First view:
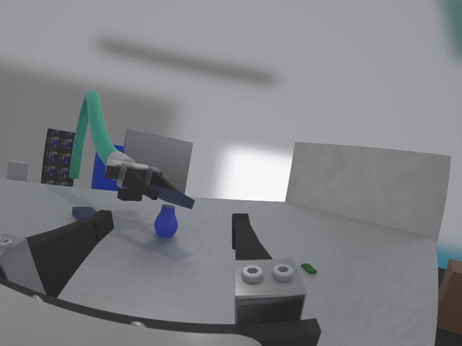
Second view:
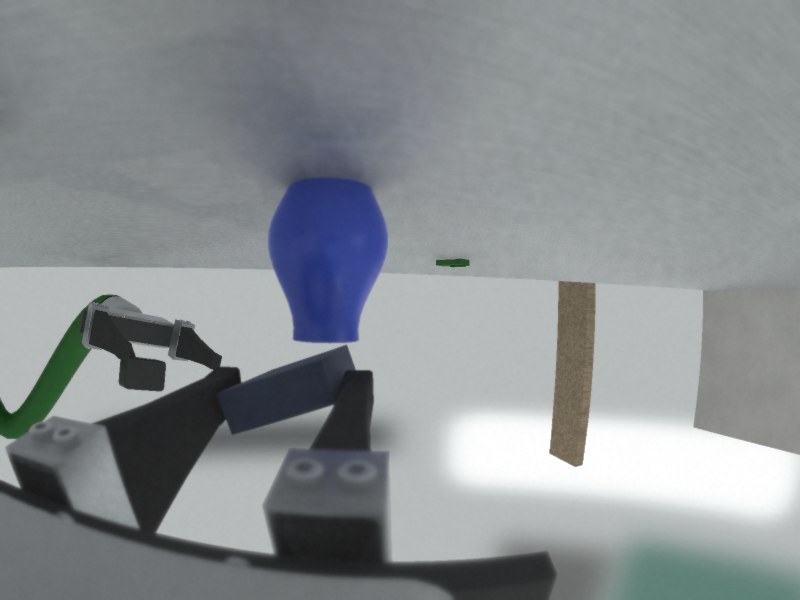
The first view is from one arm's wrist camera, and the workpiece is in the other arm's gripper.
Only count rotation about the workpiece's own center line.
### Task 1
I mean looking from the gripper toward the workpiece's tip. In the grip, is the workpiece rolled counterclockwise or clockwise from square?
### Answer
Counterclockwise
